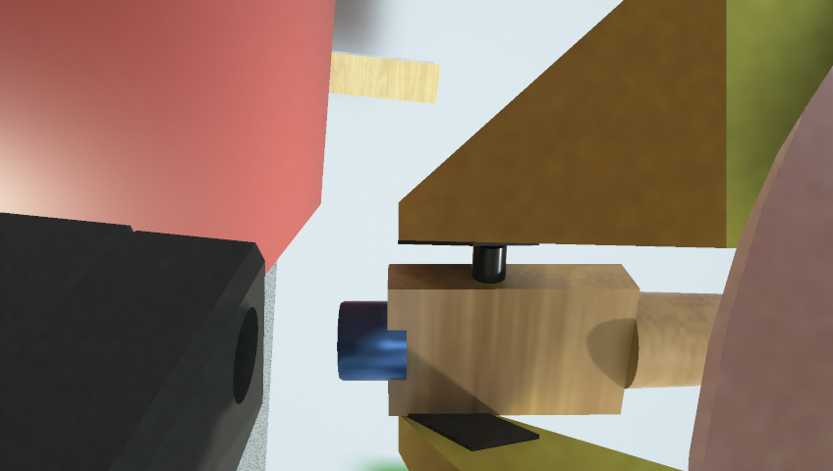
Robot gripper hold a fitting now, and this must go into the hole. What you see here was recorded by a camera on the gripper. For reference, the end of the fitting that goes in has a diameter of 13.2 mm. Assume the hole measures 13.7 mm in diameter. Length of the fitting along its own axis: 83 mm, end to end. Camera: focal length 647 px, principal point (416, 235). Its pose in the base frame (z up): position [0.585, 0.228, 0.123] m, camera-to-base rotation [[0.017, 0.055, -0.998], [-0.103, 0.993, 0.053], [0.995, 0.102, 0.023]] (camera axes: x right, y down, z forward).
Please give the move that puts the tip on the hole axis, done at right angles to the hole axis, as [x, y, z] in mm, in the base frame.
[15.8, -0.2, 0.0]

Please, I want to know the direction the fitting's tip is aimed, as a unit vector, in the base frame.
[0.01, 0.10, -0.99]

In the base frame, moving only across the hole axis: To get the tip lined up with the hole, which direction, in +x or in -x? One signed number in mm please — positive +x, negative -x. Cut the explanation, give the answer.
15.8

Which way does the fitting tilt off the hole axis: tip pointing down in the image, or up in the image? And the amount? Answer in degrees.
6° down

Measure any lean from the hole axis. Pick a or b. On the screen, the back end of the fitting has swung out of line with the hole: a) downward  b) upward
b

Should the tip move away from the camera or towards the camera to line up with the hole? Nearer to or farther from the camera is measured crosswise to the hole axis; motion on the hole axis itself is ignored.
towards

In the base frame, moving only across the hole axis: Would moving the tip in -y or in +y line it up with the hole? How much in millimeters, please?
0.2 mm -y
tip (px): (340, 340)
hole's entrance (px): (246, 354)
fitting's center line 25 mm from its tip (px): (489, 339)
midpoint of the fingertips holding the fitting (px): (427, 323)
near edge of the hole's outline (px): (235, 354)
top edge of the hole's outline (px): (253, 307)
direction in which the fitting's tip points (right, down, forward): [-1.00, 0.00, -0.03]
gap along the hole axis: 11.9 mm
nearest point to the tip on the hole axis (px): (329, 363)
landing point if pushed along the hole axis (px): (269, 333)
